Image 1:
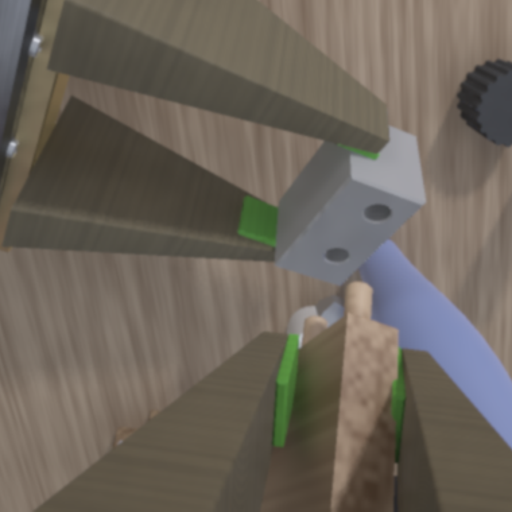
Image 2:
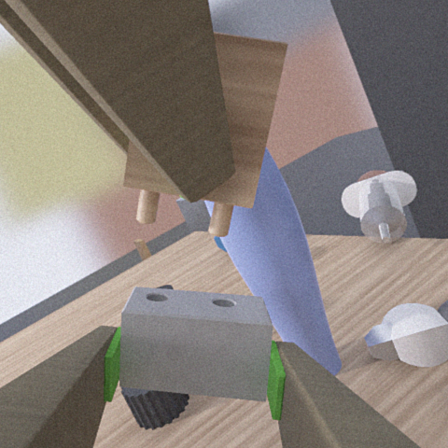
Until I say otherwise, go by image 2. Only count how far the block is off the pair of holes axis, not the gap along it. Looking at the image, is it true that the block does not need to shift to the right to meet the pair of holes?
No

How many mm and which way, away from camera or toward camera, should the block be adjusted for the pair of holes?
7.9 mm away from the camera.

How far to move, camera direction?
7.9 mm away from the camera.

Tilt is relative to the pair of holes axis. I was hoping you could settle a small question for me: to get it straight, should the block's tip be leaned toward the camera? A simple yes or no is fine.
Yes

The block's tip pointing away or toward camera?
away

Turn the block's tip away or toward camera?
toward

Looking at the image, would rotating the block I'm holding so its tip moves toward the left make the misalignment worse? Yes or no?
Yes
